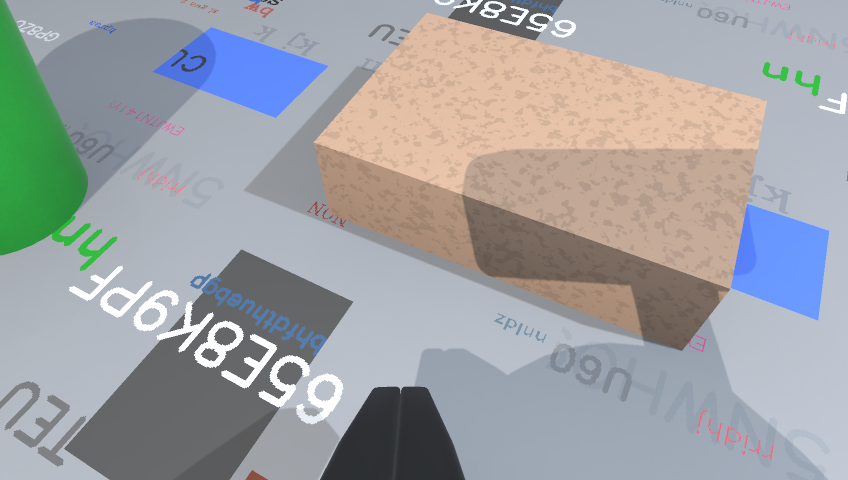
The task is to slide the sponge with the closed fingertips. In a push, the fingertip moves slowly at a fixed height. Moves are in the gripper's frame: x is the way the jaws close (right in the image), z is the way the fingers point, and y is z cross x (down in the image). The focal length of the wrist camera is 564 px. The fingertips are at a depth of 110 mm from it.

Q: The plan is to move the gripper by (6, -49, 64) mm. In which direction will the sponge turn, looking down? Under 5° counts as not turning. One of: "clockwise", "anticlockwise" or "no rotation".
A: clockwise

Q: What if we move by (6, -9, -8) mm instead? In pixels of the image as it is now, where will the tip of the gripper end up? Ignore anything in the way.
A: (433, 382)
